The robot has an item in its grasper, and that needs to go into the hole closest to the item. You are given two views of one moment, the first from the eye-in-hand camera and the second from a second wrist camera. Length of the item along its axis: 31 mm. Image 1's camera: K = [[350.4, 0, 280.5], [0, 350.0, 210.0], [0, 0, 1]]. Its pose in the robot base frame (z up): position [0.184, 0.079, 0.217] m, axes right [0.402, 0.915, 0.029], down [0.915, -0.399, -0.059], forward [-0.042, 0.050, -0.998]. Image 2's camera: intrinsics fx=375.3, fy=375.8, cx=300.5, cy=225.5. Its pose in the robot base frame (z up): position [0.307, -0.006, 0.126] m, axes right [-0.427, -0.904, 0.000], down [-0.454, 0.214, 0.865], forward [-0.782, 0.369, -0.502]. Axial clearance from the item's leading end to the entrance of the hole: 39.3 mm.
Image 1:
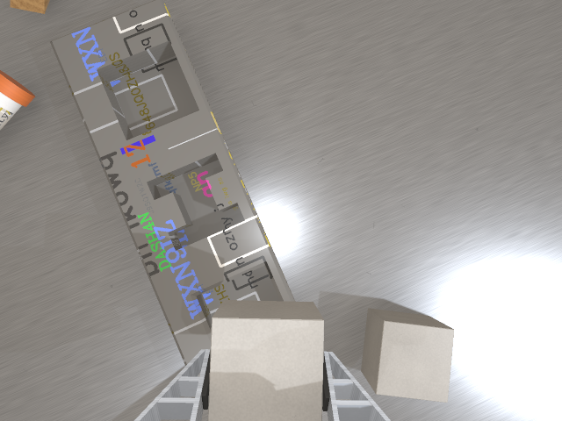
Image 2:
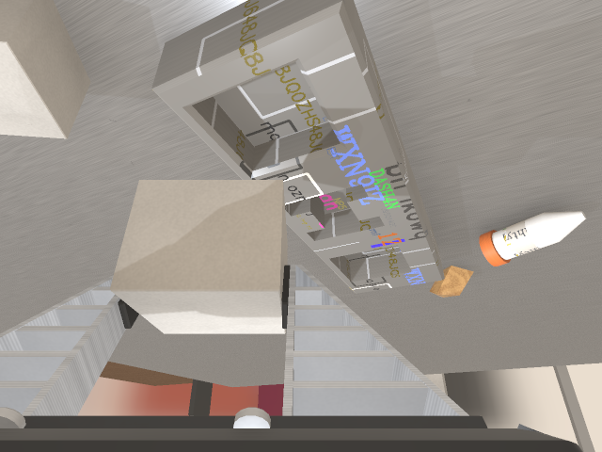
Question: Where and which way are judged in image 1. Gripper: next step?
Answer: Twist the item 25° counterclockwise, as seen from its back end. Move the item 12.4 mm left and 3.3 mm toward the top of the picture. Then slide it straight in.
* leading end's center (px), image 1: (267, 346)
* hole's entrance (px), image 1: (244, 316)
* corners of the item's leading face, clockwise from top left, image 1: (223, 299), (313, 301), (311, 393), (220, 391)
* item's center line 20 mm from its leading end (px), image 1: (266, 364)
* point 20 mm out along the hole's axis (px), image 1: (241, 326)
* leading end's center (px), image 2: (224, 216)
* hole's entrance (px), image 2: (270, 129)
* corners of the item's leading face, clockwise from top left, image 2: (139, 179), (283, 179), (287, 245), (179, 245)
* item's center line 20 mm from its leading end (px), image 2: (216, 277)
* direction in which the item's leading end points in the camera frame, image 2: [0.00, -0.86, 0.50]
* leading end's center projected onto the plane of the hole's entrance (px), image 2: (235, 123)
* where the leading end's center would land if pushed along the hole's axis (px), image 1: (268, 322)

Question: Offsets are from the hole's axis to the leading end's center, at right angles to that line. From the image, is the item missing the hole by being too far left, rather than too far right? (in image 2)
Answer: Yes
